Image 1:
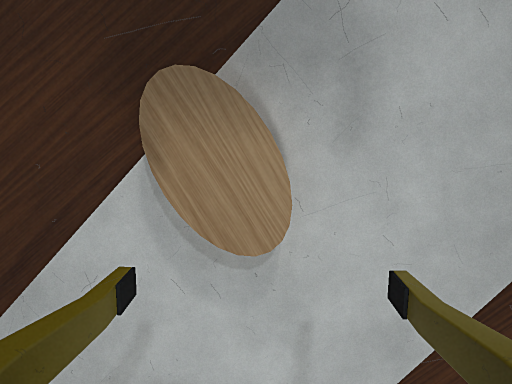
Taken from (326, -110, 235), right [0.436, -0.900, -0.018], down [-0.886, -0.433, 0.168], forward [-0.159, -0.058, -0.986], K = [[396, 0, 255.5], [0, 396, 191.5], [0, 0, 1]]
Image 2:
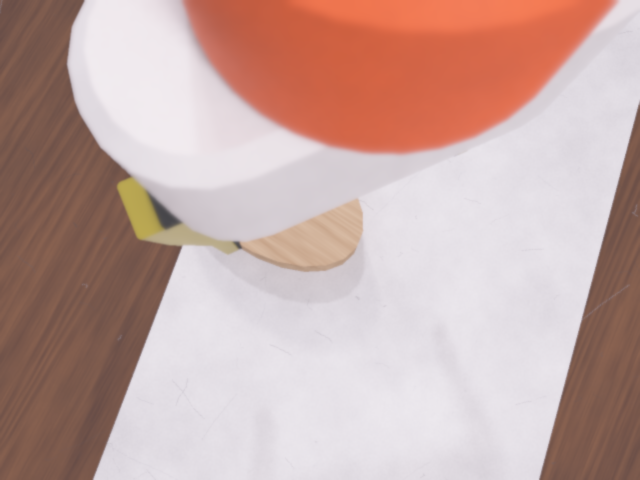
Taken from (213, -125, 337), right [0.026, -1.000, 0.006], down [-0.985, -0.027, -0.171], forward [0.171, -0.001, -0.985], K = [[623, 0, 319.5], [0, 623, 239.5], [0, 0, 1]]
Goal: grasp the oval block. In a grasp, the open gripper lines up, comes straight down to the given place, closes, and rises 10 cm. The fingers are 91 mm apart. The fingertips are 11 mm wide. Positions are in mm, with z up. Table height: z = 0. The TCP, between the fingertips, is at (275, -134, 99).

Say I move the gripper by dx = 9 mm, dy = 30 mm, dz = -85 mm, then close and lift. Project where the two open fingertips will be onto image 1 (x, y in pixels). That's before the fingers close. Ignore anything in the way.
(140, 186) and (301, 188)

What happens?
It's held firmly, and lifts cleanly.

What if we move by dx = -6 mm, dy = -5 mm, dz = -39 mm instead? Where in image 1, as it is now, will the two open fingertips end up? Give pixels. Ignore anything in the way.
(167, 264) and (364, 266)

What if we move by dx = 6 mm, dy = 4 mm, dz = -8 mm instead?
(139, 255) and (379, 258)
